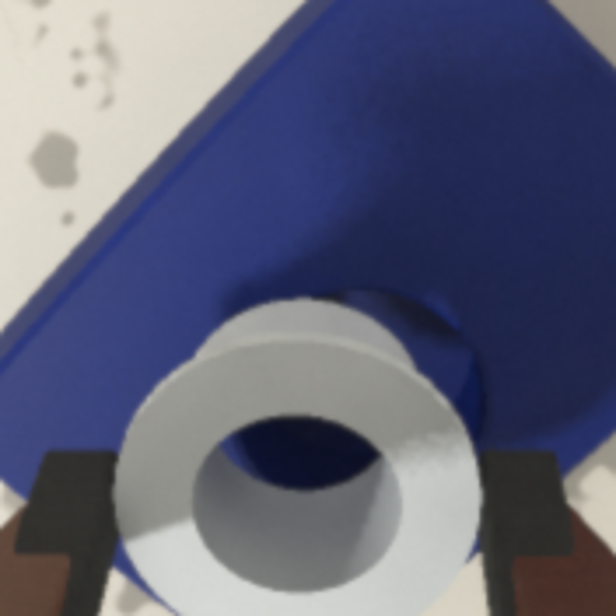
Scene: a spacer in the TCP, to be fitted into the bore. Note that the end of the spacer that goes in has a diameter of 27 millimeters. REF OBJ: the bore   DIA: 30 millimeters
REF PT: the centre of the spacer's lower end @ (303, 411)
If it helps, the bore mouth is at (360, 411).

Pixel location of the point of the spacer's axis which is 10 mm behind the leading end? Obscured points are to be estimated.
(300, 456)
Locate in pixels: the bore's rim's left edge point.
(234, 413)
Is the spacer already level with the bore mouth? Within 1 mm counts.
no
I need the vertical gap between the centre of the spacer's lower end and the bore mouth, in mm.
9.4
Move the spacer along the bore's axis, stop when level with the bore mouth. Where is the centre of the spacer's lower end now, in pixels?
(304, 376)
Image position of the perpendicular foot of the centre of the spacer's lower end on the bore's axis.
(362, 447)
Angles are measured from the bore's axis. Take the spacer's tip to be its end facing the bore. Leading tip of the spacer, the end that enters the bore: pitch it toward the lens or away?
Away
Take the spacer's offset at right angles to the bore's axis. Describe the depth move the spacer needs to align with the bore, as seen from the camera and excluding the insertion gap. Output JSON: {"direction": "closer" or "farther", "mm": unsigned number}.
{"direction": "farther", "mm": 4.6}
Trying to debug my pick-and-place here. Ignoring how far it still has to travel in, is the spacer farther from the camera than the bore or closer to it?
Closer
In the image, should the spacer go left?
No
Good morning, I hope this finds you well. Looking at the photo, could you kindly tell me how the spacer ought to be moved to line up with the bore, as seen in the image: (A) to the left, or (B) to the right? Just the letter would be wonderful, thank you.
B
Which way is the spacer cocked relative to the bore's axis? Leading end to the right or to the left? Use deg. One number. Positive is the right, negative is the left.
1.1
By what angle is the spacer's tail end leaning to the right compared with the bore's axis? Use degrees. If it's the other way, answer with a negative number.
-1.1
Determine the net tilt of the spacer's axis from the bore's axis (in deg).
3.2
